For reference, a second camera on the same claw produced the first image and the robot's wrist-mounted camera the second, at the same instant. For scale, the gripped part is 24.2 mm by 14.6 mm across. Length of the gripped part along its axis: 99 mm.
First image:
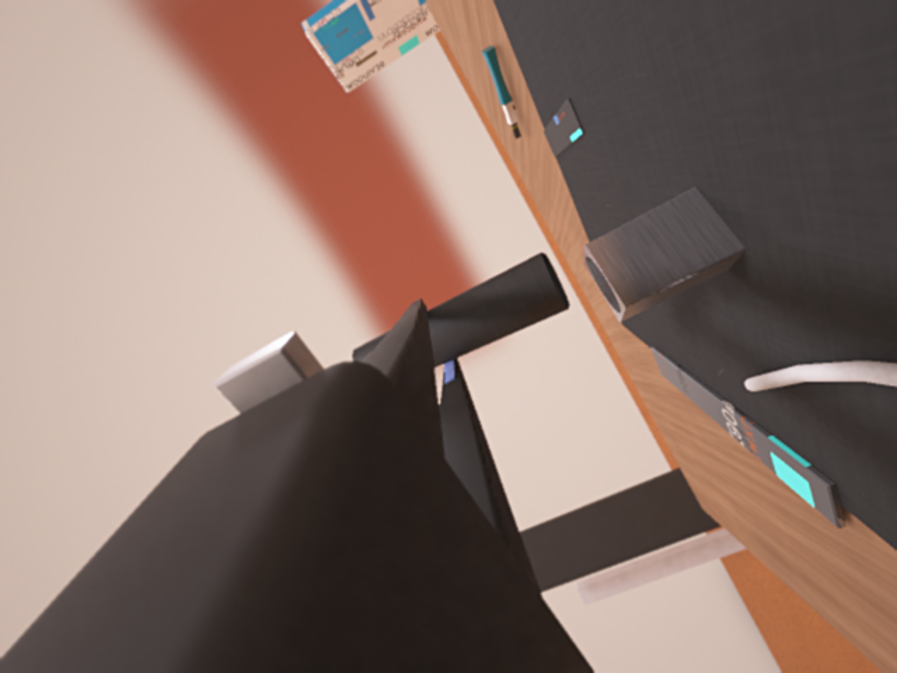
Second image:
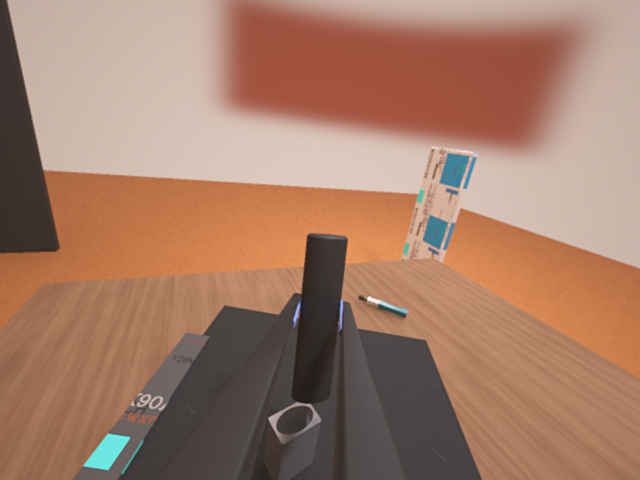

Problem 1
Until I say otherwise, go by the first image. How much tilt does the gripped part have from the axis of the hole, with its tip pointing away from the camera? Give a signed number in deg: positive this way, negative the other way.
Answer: -14
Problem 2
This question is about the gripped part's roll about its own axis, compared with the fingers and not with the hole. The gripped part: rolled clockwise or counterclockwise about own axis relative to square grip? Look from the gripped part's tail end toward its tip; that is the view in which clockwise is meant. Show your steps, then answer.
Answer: Across its tip, its midline runs from [545, 253] to [570, 305]
Square in the fingers, that would run from [545, 255] to [570, 302]
So it's rolled about 19° counterclockwise
So: Counterclockwise
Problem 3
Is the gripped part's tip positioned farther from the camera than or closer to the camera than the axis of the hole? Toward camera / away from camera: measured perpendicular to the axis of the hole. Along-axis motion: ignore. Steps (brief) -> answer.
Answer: The first image: tip at [557, 279], hole at [602, 284]
The second image: tip at [310, 396], hole at [295, 419]
Let g be the gap along the axis, d the offset away from the first image's camera, and s the offset downward in the first image
s ≈ -9.1 mm
In the first image it looks 13.0 mm out along the axis: 0.97 g + 0.22 d + 0.01 s = 13.0
In the second image it looks 12.5 mm out along the axis: 0.59 g + 0.76 d - 0.29 s = 12.5
Solving: g = 12.8 mm, d = 3.0 mm
So: Farther
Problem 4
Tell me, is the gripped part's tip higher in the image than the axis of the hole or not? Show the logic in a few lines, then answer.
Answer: Tip at [557, 279], hole at [602, 284]
Gap along the axis ≈ 12.6 mm
Pushed straight in, it lands at [589, 263]
Its miss has a component of 24.8 px up in the image
Scale that way ≈ 2.72 px/mm
Offset = 24.8 / 2.72 = 9.1 mm
So: Yes
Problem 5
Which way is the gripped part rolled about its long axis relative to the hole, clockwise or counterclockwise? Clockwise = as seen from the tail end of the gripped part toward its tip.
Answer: Clockwise
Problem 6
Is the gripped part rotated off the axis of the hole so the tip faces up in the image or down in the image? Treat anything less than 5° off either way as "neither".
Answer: neither
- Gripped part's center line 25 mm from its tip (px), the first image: [499, 307]
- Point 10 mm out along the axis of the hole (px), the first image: [577, 297]
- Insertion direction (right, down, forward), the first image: [0.88, -0.45, -0.17]
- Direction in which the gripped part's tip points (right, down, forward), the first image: [0.83, -0.39, -0.40]
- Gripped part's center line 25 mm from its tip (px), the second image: [315, 358]
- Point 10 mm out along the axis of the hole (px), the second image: [297, 407]
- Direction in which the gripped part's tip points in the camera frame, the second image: [-0.10, 0.99, 0.12]
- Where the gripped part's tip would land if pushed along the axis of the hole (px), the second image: [308, 411]
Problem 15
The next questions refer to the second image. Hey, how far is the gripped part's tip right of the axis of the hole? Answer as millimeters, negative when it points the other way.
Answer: 7.2
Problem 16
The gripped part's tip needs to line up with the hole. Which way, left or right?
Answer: Left
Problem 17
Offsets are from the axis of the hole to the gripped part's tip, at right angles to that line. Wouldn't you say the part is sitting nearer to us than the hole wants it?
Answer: No
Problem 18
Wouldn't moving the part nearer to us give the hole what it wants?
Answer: Yes
